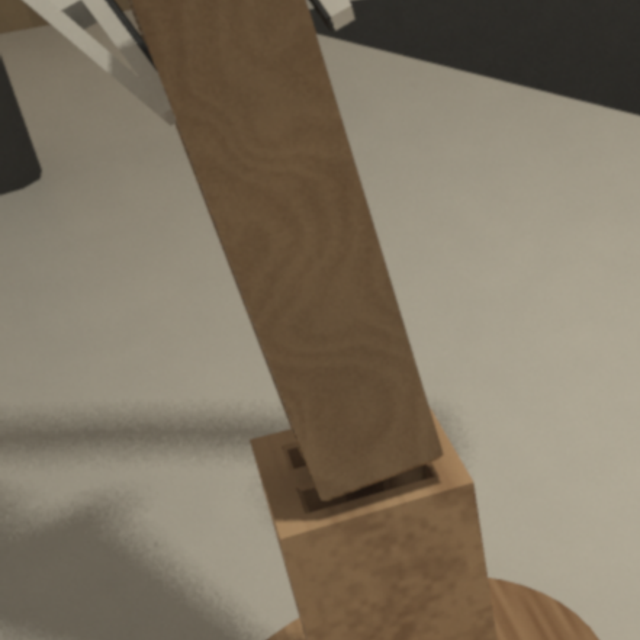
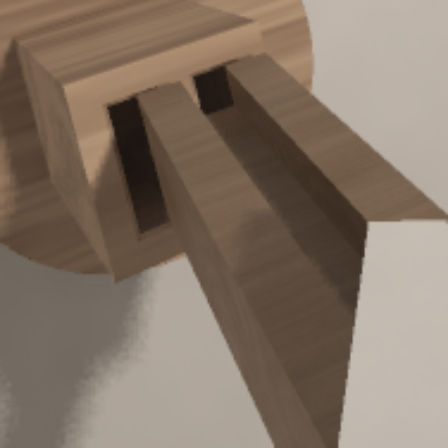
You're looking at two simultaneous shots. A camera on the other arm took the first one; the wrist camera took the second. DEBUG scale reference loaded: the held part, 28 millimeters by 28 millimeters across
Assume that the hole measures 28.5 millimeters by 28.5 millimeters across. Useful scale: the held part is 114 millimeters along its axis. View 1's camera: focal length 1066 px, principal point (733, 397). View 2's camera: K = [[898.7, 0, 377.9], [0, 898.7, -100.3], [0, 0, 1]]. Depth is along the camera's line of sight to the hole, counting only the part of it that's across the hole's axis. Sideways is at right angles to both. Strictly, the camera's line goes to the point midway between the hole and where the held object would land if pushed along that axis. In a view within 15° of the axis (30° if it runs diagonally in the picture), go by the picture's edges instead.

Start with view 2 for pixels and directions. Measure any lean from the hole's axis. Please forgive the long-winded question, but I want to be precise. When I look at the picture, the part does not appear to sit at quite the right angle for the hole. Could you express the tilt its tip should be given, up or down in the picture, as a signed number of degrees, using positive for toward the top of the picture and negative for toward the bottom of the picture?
-7°
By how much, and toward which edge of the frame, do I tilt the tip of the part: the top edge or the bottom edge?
7° toward the bottom edge
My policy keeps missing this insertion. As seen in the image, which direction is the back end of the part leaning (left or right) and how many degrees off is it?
Left, 5 degrees
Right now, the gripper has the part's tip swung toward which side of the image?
Right
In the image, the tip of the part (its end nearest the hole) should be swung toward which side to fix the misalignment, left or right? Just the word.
left
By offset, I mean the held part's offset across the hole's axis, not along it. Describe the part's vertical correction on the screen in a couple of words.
Move it down
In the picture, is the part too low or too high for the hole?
It's too high in the picture.
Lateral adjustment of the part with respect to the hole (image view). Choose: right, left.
Left
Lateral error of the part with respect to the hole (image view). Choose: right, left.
Right
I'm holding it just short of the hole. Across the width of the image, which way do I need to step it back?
To the left.
